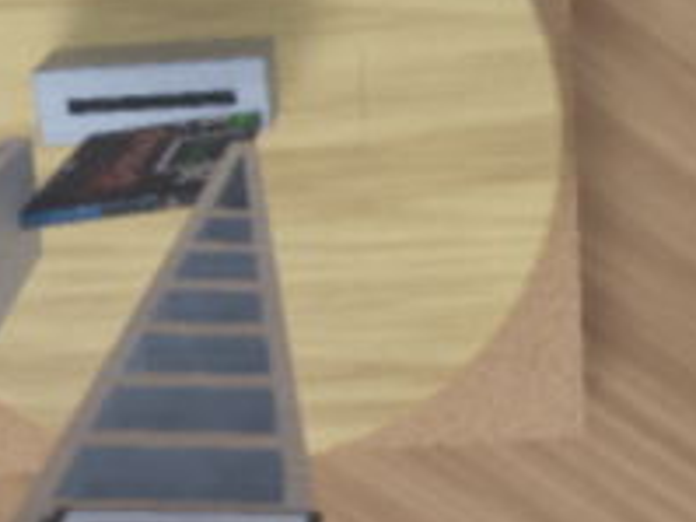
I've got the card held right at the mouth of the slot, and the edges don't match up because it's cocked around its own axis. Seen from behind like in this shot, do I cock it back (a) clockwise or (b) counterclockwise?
a
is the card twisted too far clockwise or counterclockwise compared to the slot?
counterclockwise
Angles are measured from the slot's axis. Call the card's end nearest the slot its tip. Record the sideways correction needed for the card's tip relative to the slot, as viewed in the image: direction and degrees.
Left, 2°
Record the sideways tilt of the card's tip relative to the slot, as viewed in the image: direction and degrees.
Right, 2°
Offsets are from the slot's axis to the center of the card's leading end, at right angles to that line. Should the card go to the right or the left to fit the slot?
It should go to the left.
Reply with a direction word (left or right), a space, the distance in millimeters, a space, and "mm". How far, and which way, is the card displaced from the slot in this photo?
right 5.3 mm
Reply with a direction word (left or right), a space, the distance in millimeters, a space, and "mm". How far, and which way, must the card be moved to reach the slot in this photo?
left 5.3 mm
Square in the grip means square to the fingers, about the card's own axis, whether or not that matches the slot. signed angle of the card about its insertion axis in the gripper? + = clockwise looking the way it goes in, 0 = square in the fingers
-9°
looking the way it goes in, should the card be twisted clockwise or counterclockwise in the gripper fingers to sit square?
clockwise
